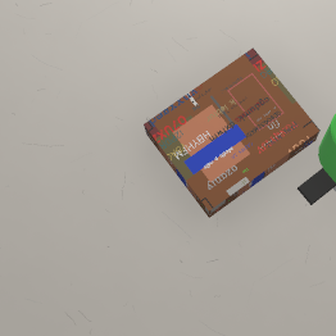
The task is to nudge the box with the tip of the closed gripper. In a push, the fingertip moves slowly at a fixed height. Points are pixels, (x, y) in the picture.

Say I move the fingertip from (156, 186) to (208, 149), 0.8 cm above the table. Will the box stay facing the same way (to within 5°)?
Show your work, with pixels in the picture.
In the picture, it goes mostly right.
The center of mass is at (231, 132).
The push's line passes through the center of mass.
Pushing right, through the center of mass, slides it with almost no turn.
Answer: Yes.
